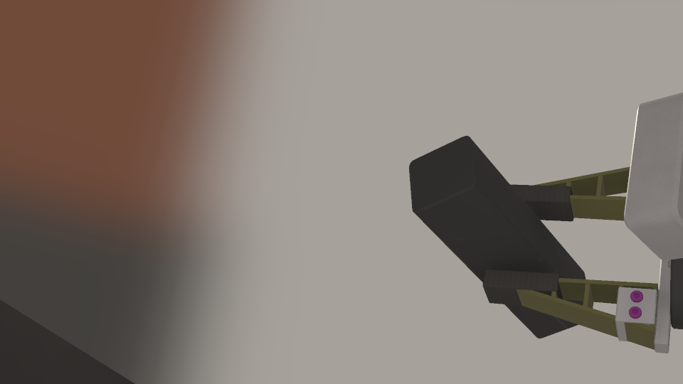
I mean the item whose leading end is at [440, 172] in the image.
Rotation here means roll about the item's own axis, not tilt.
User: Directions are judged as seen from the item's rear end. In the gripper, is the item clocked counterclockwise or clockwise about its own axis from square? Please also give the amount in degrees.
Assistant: Clockwise, 18°
